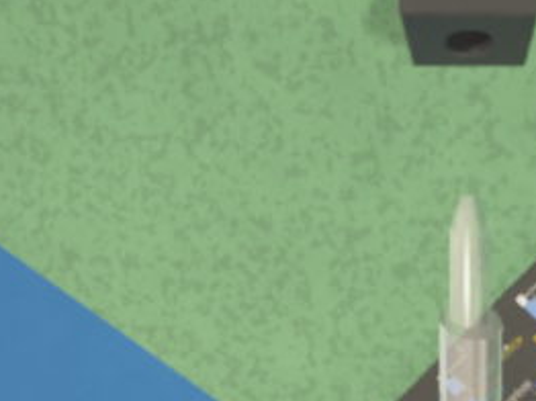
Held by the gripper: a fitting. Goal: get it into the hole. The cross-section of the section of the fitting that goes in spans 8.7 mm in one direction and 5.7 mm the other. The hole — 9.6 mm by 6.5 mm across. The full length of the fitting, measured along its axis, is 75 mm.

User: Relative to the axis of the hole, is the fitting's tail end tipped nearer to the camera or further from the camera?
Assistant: further
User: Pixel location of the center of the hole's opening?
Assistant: (469, 44)
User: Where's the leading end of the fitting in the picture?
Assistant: (470, 195)
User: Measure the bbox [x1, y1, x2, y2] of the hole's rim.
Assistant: [445, 31, 493, 55]
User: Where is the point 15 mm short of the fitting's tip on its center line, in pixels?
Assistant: (470, 300)
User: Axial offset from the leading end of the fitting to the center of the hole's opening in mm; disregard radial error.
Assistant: 20.5 mm
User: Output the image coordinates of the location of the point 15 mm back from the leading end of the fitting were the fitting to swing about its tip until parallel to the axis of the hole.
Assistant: (470, 303)
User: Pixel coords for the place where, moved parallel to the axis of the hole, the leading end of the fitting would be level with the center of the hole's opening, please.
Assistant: (469, 43)
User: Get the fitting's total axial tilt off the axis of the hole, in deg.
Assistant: 12
